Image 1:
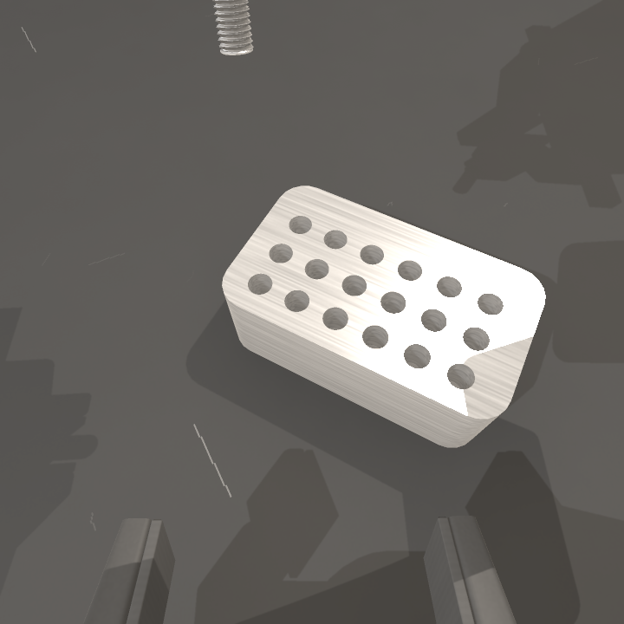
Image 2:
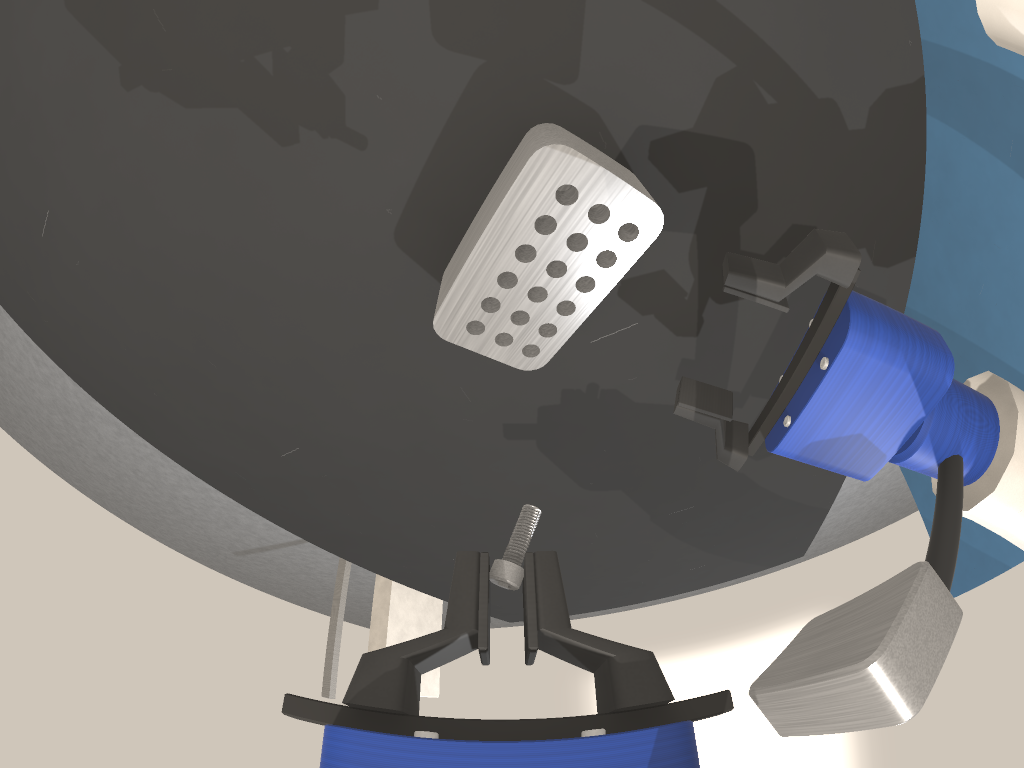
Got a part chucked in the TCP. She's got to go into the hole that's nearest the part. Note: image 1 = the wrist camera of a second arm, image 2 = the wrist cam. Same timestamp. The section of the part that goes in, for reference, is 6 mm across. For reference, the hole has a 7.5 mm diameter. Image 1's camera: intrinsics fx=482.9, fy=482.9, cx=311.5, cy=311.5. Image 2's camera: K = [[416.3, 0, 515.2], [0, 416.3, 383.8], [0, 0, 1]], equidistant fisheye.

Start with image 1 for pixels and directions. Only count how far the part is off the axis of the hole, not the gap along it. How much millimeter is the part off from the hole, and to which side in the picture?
3.8 mm to the right
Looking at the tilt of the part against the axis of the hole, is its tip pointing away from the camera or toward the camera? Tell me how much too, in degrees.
toward, 21 degrees
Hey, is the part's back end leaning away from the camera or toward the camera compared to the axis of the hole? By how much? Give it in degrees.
away, 21 degrees
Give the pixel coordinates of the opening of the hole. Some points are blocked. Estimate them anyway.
(260, 283)
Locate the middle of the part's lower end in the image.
(236, 51)
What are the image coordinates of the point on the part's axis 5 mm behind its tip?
(232, 18)
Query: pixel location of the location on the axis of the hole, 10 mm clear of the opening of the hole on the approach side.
(256, 265)
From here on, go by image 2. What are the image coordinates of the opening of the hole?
(531, 351)
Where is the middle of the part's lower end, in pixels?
(532, 509)
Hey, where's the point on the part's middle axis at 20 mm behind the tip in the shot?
(509, 568)
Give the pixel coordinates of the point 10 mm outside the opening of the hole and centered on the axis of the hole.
(532, 368)
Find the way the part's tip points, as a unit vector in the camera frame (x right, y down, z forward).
[0.34, -0.70, 0.62]
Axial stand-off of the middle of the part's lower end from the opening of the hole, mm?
72.5 mm
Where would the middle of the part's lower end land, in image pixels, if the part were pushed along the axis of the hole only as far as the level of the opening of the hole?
(524, 344)
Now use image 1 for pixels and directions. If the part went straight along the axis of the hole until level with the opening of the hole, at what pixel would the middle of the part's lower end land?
(271, 276)
